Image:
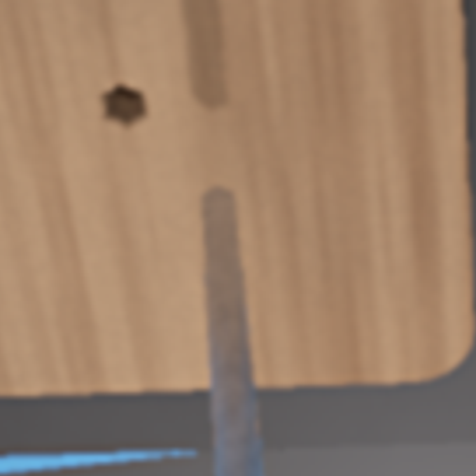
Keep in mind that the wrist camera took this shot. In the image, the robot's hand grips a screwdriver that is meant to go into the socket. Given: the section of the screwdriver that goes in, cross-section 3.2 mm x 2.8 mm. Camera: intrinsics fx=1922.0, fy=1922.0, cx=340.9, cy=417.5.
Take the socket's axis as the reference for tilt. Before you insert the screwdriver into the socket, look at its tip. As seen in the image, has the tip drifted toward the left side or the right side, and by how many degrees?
The left side, 7.1 degrees

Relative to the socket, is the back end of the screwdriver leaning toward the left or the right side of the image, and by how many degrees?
Toward the right side, 7.1 degrees

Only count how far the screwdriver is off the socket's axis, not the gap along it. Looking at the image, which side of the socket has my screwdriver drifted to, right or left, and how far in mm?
Right, 8.7 mm

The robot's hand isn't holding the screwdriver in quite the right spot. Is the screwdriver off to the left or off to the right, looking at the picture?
It's off to the right.

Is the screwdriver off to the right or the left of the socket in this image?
The right

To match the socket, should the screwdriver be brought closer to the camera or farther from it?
Closer

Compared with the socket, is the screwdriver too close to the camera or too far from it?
Too far

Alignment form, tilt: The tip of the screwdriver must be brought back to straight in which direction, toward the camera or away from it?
The tip must be brought back 2.3° toward the camera.

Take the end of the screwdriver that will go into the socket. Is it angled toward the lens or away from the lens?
Away from the lens

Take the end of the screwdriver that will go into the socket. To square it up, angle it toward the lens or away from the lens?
Toward the lens
